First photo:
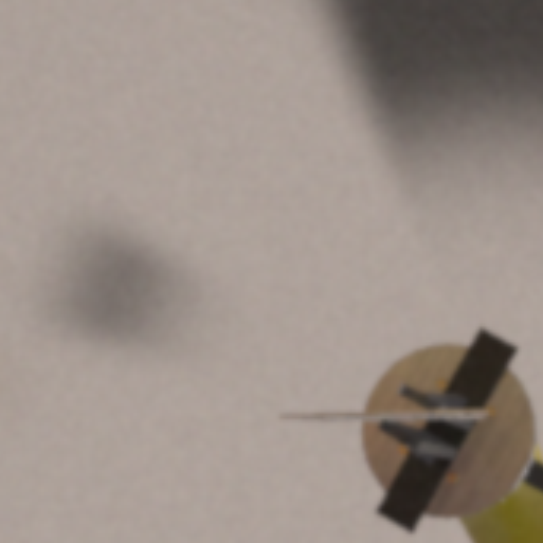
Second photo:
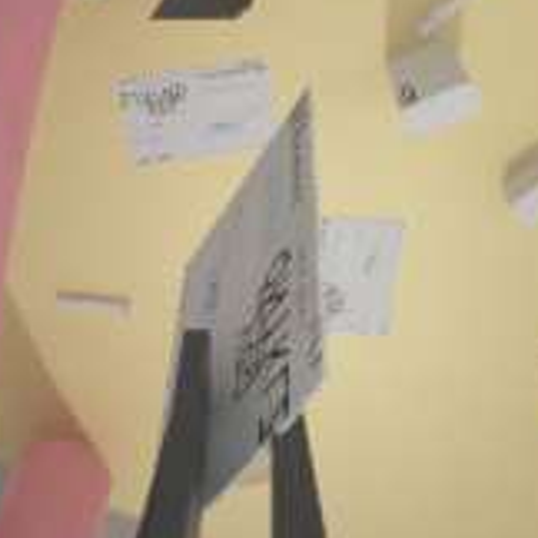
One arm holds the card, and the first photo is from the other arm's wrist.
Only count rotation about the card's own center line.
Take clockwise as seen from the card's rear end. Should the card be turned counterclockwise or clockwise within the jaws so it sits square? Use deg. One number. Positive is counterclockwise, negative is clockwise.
31
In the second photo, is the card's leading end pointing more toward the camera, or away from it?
Away
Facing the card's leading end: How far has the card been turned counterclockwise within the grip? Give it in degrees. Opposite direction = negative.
31
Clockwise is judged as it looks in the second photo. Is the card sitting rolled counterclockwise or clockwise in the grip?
Clockwise
